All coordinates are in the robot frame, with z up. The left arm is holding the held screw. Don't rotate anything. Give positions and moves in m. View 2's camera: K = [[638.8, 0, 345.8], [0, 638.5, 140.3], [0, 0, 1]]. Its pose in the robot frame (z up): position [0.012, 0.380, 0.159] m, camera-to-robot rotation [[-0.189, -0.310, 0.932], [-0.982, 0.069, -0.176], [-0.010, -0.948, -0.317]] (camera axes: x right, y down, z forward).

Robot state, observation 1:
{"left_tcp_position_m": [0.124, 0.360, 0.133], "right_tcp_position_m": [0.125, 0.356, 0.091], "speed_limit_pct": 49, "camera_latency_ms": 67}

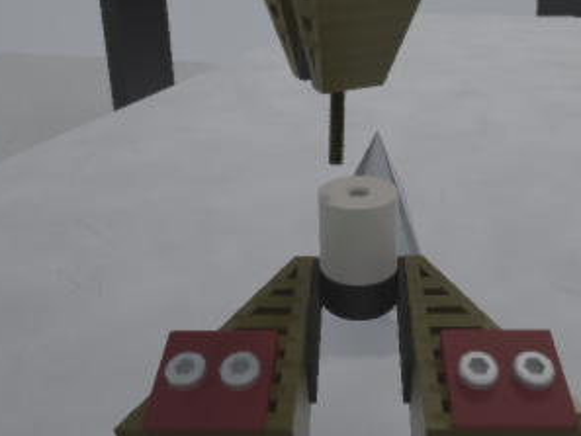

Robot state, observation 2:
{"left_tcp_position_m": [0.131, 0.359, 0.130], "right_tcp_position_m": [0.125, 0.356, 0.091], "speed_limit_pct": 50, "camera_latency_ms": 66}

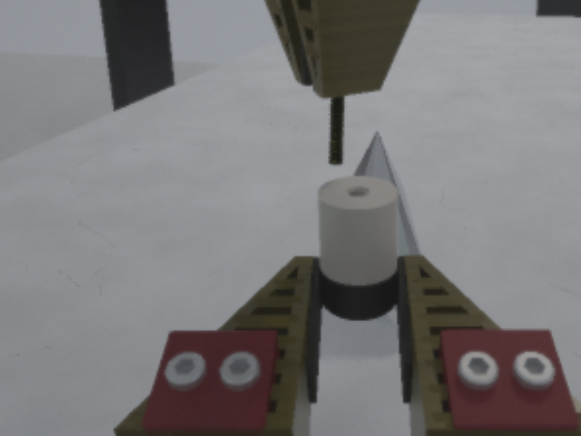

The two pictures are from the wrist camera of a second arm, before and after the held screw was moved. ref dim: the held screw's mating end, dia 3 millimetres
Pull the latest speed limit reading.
50%

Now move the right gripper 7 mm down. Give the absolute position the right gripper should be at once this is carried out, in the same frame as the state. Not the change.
[0.125, 0.356, 0.084]
